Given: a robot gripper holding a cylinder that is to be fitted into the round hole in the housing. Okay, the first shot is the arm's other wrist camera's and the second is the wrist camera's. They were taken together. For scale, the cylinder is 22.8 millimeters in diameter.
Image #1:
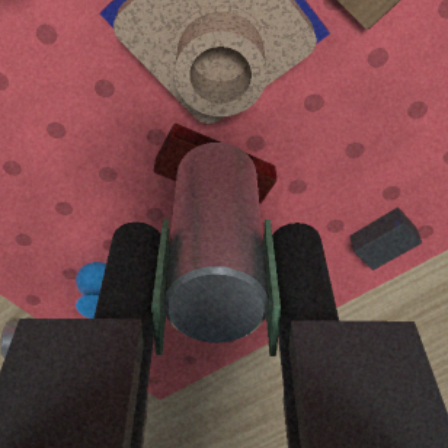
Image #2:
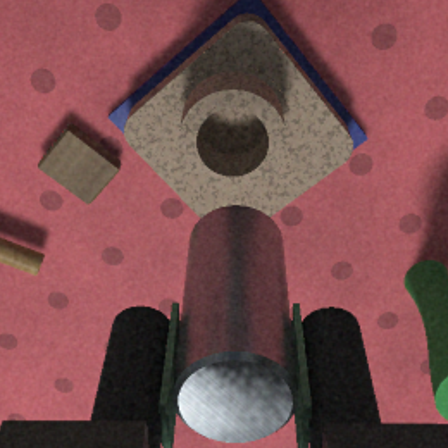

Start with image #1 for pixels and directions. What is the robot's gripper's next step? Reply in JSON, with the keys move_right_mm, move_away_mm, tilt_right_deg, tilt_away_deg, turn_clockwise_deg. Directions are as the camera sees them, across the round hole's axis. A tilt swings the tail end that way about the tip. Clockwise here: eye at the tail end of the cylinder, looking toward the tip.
{"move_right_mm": 0.9, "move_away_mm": 0.4, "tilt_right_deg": 0, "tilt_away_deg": 3, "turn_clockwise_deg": 0}

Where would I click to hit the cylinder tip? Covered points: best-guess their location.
x=216, y=175

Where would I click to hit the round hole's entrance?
x=220, y=75

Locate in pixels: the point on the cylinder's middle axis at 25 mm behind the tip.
x=216, y=228

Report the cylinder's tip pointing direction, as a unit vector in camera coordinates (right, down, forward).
[0.02, -0.57, 0.82]

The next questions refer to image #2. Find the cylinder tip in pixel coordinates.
x=236, y=244

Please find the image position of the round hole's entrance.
x=232, y=143

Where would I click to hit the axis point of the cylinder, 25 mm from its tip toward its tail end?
x=235, y=306

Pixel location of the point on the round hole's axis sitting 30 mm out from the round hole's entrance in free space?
x=232, y=182

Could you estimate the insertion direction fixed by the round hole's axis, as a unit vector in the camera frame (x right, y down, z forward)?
[0.01, -0.53, 0.85]

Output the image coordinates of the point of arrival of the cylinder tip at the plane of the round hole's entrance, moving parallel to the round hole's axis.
x=235, y=144

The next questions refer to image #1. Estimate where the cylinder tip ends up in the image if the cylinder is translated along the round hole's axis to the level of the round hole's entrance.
x=218, y=75

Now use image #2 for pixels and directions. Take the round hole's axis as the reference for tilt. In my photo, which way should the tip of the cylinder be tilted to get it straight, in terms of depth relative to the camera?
Away from the camera

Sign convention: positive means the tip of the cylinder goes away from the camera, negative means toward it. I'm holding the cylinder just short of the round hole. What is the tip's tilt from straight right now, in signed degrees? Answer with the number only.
-3

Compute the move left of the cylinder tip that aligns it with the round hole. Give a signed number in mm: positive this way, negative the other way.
0.9

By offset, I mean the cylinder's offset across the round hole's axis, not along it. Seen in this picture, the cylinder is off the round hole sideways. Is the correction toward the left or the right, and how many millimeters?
Toward the left, 0.9 mm
